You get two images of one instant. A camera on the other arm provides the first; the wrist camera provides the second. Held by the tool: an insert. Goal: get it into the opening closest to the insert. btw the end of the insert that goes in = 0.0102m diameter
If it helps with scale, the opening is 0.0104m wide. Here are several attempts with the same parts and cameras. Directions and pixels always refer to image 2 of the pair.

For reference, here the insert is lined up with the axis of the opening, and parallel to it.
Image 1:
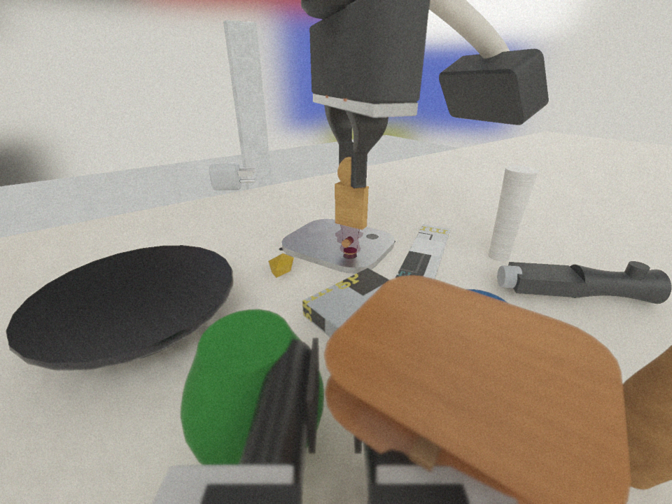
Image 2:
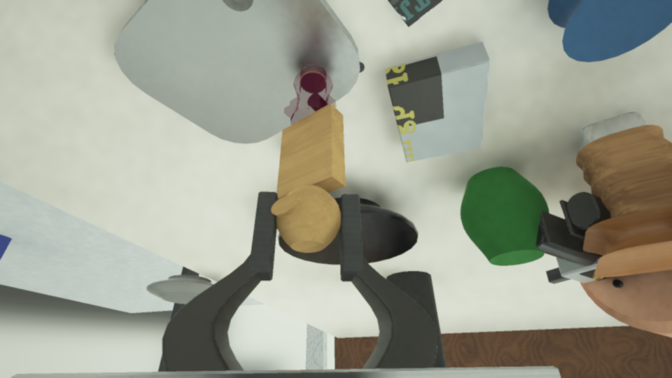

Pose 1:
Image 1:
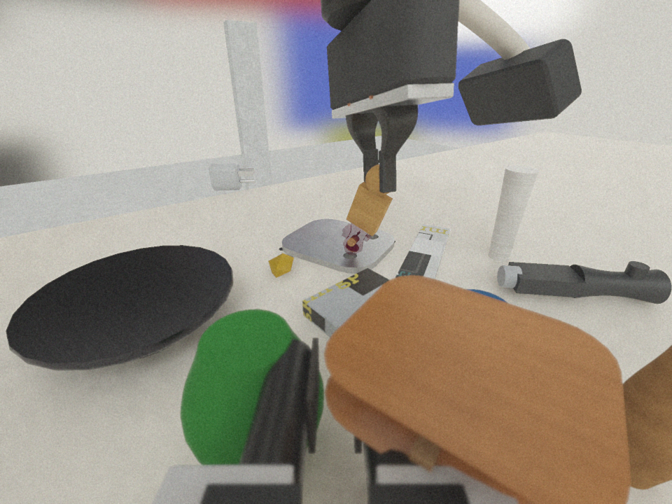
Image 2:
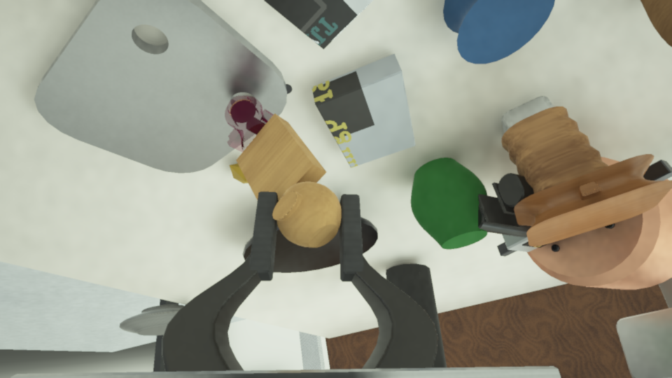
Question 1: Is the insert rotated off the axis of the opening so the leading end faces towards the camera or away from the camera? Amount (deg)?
Away, 13.4 deg
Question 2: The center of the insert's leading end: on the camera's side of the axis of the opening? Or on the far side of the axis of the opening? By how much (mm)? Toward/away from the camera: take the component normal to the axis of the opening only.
Camera's side, 0.7 mm
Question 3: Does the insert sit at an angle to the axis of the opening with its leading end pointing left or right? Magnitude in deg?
Left, 17.1 deg
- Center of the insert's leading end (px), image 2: (239, 106)
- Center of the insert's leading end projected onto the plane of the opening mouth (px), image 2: (239, 100)

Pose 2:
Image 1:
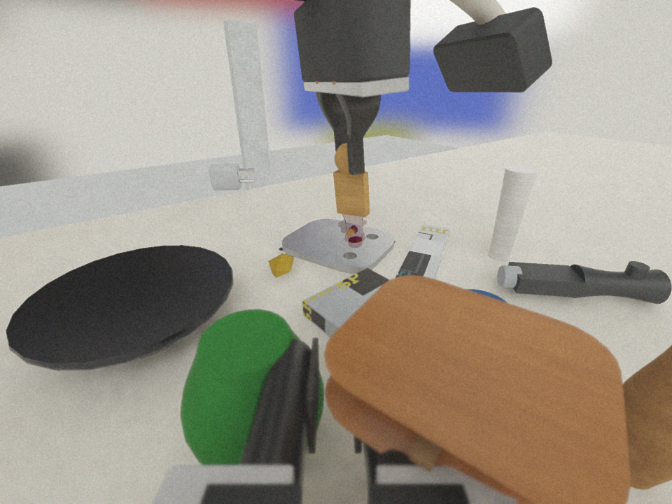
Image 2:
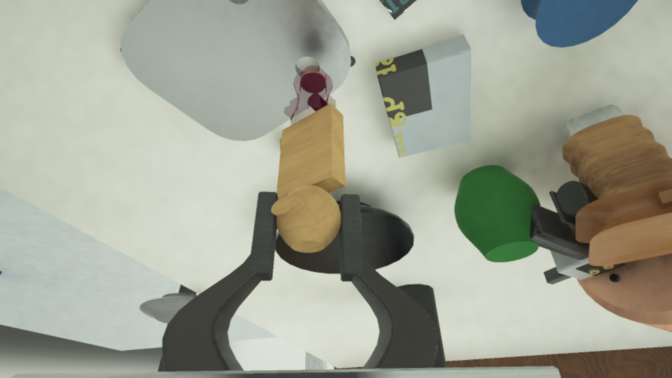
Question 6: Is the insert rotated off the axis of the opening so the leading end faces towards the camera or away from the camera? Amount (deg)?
Towards, 5.3 deg
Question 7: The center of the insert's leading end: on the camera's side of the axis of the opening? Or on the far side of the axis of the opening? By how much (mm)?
Camera's side, 3.1 mm
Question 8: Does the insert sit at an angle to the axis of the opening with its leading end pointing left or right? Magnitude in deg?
Right, 0.4 deg
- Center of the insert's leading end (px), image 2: (313, 75)
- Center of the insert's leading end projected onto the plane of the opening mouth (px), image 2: (313, 61)

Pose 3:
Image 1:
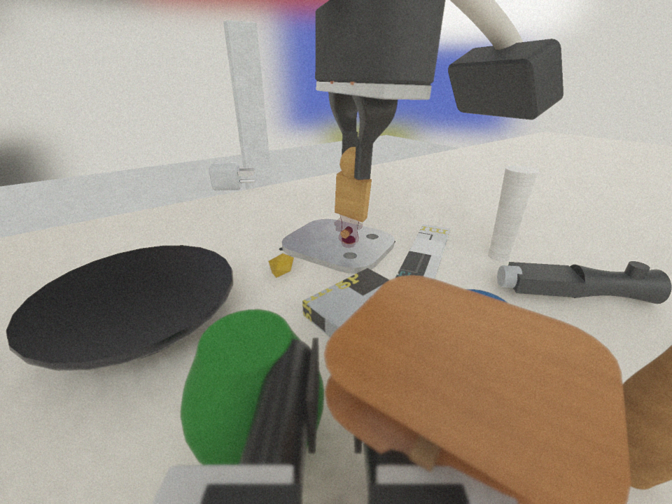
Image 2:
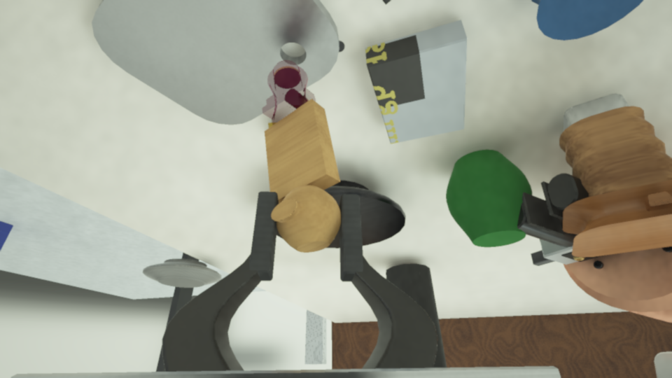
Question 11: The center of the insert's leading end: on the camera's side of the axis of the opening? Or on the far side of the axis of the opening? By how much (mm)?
Far side, 1.0 mm
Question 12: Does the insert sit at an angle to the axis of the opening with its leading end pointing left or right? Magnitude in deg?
Left, 9.7 deg
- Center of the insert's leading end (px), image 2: (286, 70)
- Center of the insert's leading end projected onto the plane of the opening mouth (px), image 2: (287, 55)

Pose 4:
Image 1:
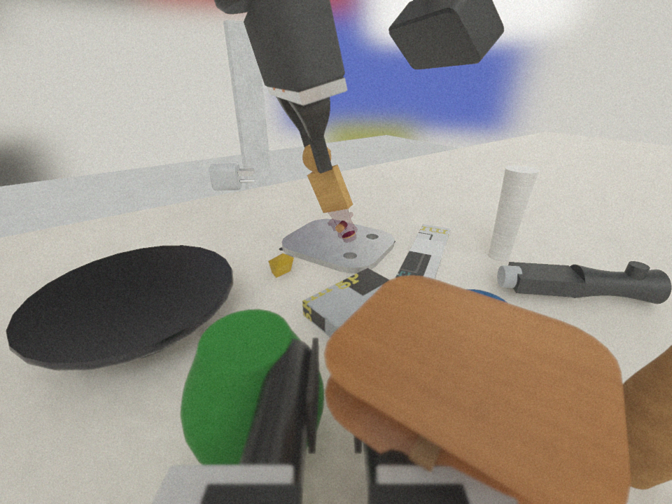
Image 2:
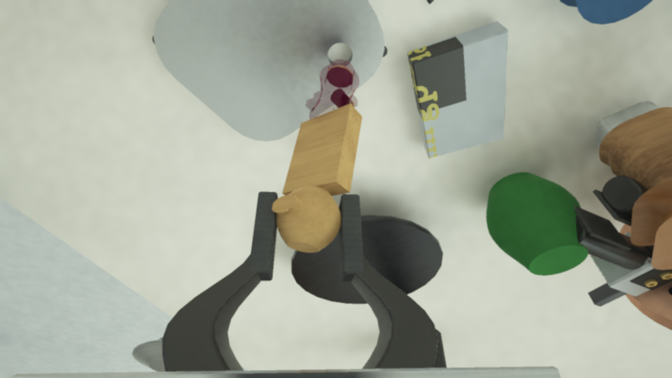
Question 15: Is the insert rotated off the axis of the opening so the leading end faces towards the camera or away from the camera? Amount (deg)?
Towards, 17.2 deg
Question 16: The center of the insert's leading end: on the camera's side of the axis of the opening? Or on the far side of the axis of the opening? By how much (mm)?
0.0 mm
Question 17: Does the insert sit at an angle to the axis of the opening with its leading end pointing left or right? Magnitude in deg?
Right, 13.6 deg
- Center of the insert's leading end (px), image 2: (341, 69)
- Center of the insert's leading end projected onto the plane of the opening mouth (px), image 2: (340, 55)

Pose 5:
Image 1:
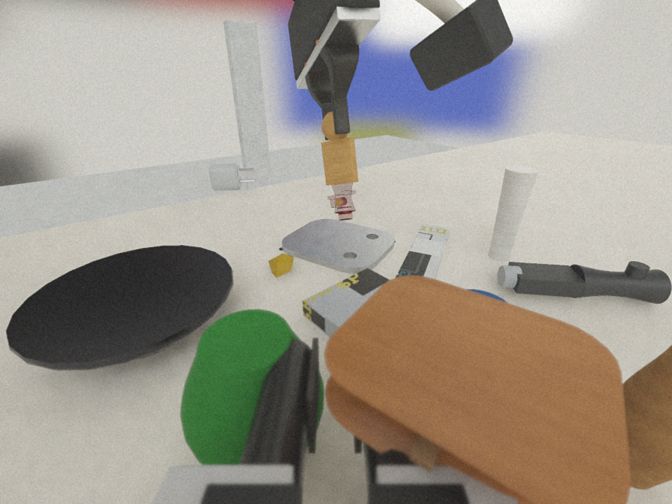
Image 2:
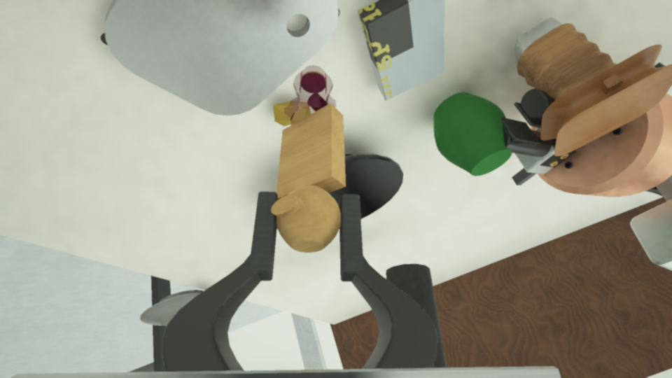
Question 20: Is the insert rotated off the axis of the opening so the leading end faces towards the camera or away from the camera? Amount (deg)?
Away, 5.4 deg
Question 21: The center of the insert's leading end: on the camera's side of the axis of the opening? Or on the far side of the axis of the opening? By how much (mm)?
Far side, 2.4 mm
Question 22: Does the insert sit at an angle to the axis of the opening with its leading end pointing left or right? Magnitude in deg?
Right, 16.5 deg
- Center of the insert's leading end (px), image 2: (313, 75)
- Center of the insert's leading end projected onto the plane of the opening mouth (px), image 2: (295, 33)
